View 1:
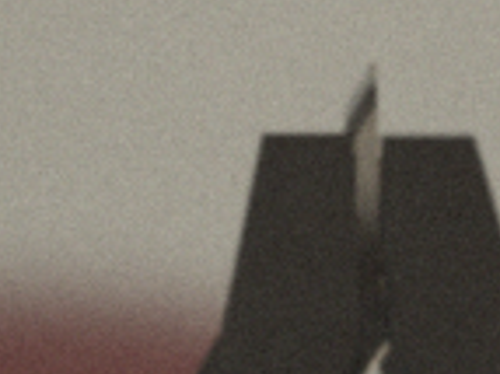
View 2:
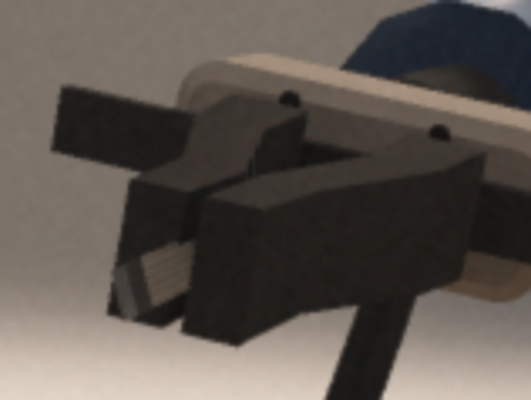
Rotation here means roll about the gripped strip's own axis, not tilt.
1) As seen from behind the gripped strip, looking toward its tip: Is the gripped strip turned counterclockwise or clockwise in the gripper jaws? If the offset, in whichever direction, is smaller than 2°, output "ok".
Clockwise
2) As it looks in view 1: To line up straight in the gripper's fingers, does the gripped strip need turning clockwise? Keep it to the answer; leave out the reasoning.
No
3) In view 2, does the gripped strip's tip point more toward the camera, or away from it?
Toward
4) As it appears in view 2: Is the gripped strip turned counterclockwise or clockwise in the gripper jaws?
Counterclockwise
